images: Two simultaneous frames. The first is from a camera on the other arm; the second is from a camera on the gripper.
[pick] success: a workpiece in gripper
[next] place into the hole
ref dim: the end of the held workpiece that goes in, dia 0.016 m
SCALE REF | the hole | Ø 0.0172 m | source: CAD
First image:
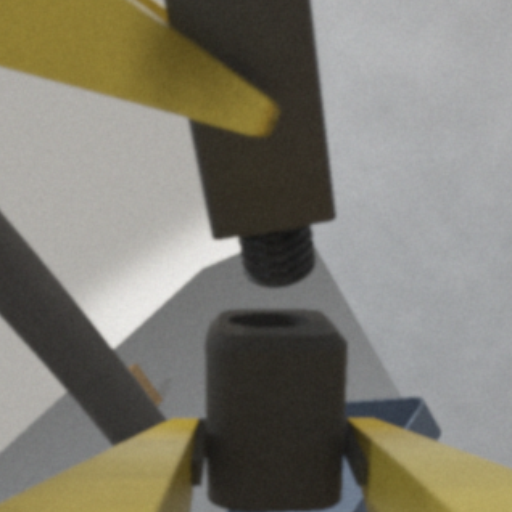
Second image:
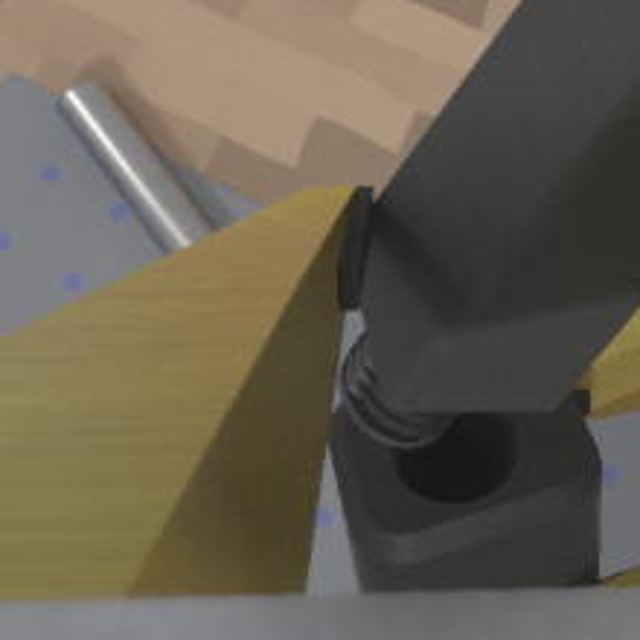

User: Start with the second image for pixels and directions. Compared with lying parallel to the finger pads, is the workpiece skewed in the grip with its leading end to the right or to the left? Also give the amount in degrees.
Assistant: 28° left

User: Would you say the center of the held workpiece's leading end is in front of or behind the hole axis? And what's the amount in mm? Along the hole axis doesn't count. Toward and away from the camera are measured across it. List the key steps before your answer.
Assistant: The second image: leading end at (392, 395), hole at (455, 444)
The first image: leading end at (280, 267), hole at (268, 319)
Let g be the gap along the axis, d the offset away from the second image's camera, and s the offset to the right in the second image
s ≈ -7.2 mm
In the second image it looks 6.8 mm out along the axis: 0.57 g + 0.82 d + 0.03 s = 6.8
In the first image it looks 11.3 mm out along the axis: 0.98 g - 0.02 d - 0.18 s = 11.3
Solving: g = 10.2 mm, d = 1.4 mm
Answer: 1.4 mm behind

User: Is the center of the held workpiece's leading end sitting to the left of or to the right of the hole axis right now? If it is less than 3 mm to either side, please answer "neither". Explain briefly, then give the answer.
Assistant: Leading end at (392, 395), hole at (455, 444)
Gap along the axis ≈ 10.2 mm
Pushed straight in, it lands at (400, 442)
Its miss has a component of 54.5 px to the left
Scale that way ≈ 7.54 px/mm
Offset = 54.5 / 7.54 = 7.2 mm
Answer: Left

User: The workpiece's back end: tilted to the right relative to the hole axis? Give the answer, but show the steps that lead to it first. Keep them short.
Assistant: Leading end at (392, 395)
50 mm back along its center line: (593, 137)
If it were straight, that would be at (348, 91)
The difference has a component of 238.4 px to the right
At about 9.61 px/mm, that's 238.4 / 9.61 = 24.8 mm
Its back end leans asin(24.8 / 50) = 30° that way, so its leading end points to the left
Answer: Yes

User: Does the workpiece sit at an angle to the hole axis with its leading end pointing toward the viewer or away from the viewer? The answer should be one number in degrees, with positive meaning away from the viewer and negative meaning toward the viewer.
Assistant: 6

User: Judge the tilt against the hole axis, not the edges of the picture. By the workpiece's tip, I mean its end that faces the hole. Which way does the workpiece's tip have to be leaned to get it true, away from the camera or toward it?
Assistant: Toward

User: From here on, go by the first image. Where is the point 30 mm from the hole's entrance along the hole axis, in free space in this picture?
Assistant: (270, 171)

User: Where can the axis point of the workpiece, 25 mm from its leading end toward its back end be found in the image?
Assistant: (263, 160)

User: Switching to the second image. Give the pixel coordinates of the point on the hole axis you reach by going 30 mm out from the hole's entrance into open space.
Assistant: (439, 291)

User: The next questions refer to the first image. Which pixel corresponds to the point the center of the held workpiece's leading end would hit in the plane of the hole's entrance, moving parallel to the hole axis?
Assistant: (279, 314)

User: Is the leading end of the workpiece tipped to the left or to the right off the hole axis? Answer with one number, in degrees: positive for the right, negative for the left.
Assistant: 8

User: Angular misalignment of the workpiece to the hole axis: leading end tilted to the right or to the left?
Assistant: Right

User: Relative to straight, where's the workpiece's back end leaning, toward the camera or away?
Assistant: It's leaning toward the camera.
